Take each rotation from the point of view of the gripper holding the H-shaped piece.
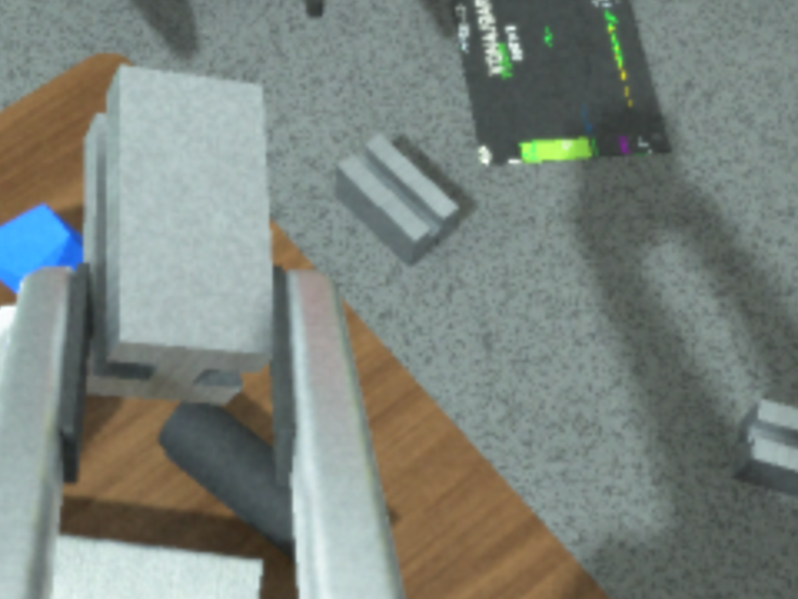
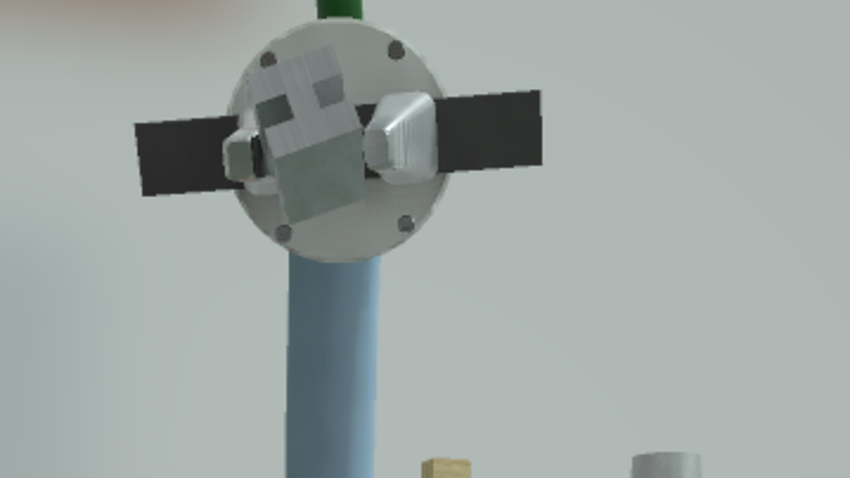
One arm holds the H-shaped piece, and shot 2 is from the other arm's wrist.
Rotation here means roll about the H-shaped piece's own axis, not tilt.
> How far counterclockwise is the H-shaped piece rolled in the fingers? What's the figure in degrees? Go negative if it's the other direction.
-16.5
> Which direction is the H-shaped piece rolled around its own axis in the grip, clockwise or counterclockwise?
Clockwise
